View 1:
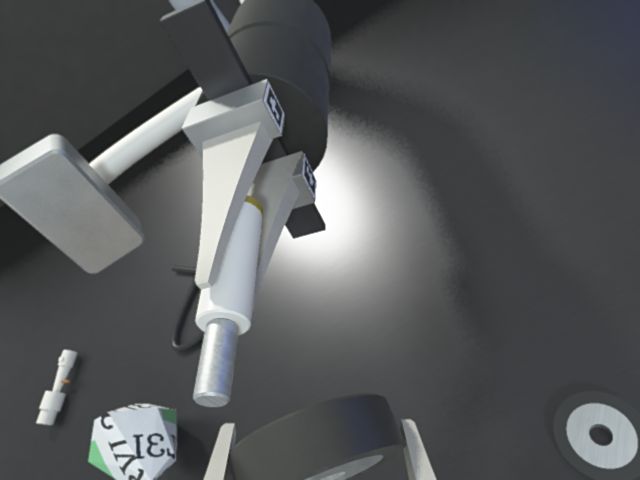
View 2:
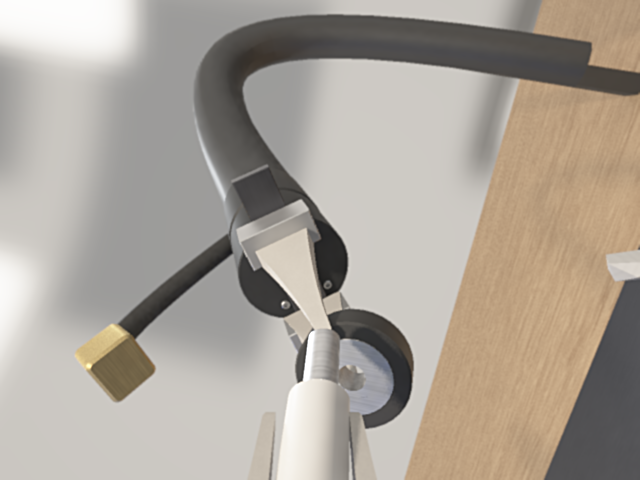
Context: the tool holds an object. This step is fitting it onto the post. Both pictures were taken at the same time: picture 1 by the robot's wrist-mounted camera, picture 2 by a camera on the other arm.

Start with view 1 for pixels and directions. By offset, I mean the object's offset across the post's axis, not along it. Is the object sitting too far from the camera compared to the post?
No
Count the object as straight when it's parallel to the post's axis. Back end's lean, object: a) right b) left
a
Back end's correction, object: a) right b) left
b
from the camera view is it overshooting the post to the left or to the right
to the right
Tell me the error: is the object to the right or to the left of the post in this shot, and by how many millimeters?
To the right, 26.2 millimeters
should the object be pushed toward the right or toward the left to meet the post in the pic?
toward the left
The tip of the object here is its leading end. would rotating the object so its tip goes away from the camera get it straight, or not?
yes
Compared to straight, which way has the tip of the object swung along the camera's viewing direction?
Toward the camera
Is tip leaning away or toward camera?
toward
